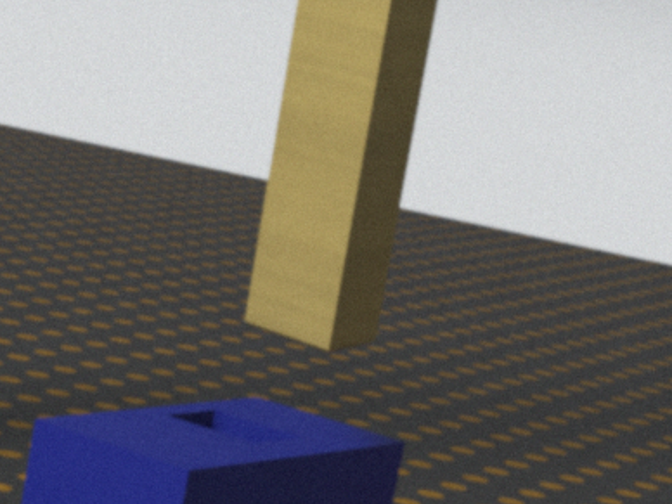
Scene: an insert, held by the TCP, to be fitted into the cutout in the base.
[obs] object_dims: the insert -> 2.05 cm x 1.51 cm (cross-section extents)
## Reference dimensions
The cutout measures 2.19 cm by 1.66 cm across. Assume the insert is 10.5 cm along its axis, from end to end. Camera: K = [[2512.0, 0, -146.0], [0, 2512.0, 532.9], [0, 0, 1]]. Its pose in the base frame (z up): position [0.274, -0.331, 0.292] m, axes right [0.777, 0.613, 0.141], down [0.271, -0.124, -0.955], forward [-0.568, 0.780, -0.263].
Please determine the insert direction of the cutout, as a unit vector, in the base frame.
[0.00, 0.00, -1.00]

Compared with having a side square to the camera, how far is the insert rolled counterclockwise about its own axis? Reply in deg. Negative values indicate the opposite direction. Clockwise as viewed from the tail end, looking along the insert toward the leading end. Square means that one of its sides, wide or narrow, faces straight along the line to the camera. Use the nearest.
-35

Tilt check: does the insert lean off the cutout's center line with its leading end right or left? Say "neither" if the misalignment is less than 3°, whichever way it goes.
neither

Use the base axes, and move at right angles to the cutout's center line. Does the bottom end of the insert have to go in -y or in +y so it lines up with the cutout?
+y

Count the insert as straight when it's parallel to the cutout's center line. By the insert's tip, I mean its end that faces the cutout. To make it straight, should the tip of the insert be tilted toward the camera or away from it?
The tip should be tilted 6° toward the camera.

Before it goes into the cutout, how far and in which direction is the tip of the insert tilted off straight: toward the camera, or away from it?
6° away from the camera

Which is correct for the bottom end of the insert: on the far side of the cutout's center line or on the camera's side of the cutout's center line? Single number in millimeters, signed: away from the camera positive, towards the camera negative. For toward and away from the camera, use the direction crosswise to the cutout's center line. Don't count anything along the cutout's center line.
-8

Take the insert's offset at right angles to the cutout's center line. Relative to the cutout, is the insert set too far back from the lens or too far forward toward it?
Too far forward toward the lens, 8 mm.

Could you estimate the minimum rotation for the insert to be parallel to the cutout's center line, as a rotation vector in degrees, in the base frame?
[-6, -2, 0]
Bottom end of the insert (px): (309, 334)
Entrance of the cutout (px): (234, 426)
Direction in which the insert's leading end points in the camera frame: [-0.10, 0.93, 0.36]
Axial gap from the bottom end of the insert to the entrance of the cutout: 22 mm
